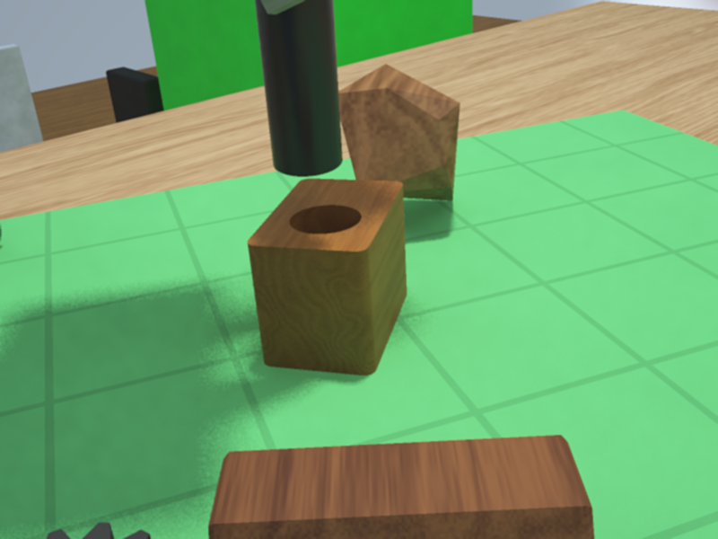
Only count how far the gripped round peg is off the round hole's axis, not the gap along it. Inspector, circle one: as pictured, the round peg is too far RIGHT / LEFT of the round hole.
Left

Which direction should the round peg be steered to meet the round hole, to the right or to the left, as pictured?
It should be steered to the right.

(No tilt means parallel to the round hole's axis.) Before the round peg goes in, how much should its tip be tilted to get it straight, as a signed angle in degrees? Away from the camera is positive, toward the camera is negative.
-6°

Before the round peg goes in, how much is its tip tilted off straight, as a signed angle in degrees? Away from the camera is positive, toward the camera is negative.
+6°

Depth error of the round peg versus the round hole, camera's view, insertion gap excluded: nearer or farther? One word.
farther

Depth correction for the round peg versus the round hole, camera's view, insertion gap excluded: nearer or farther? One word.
nearer

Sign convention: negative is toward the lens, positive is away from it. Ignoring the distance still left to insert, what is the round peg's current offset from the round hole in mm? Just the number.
7.7
